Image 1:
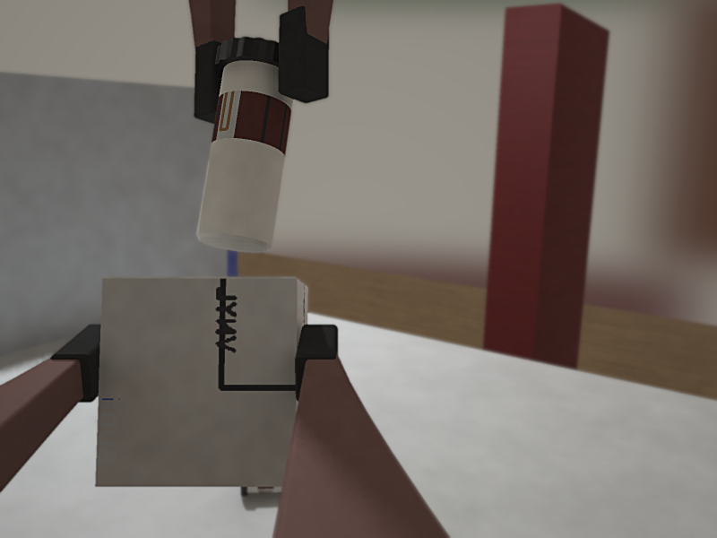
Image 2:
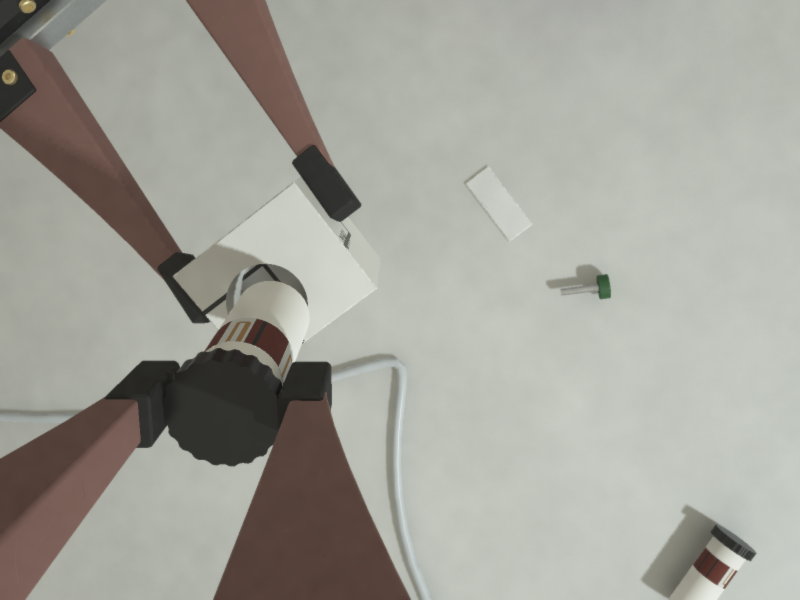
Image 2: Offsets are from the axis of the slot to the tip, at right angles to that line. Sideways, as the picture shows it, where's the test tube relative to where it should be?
Too far right
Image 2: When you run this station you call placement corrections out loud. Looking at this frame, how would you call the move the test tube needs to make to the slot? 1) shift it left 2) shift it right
1
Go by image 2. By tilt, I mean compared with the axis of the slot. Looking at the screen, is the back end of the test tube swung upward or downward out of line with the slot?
downward
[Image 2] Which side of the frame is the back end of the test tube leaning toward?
Left
